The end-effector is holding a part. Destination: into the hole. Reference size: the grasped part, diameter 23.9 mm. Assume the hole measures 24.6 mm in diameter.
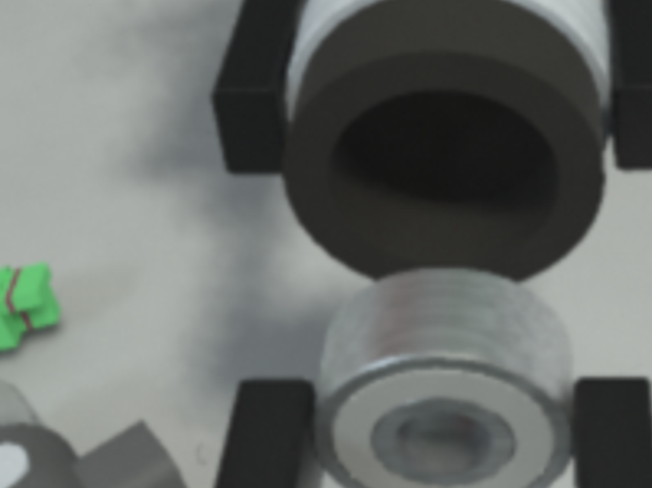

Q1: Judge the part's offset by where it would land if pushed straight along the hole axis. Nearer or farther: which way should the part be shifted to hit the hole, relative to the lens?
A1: Nearer

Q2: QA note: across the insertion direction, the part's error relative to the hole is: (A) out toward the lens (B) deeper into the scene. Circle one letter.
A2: B

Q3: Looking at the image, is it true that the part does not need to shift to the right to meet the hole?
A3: Yes

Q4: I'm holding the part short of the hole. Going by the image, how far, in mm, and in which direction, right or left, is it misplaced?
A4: 1.8 mm, right
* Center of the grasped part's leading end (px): (449, 355)
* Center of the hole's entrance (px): (444, 182)
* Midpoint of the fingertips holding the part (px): (447, 419)
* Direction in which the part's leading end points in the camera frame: [0.01, -0.59, 0.81]
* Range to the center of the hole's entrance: 13.4 cm
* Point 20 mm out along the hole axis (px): (432, 325)
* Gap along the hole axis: 18.4 mm
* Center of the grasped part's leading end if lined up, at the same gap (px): (433, 312)
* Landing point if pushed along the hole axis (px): (457, 224)
